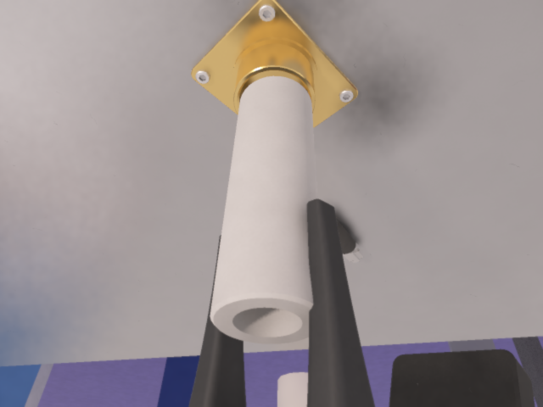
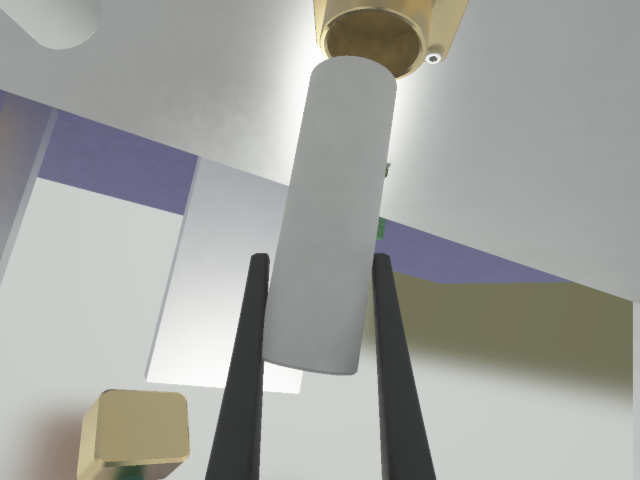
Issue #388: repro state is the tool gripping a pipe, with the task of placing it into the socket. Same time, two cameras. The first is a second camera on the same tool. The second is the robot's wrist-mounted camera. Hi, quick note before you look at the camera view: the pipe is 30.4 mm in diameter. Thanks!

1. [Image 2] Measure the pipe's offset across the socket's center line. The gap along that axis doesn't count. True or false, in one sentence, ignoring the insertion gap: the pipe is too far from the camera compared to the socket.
True, it is too far from the camera.

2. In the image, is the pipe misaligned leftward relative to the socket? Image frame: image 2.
Yes

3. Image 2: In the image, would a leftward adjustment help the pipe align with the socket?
No
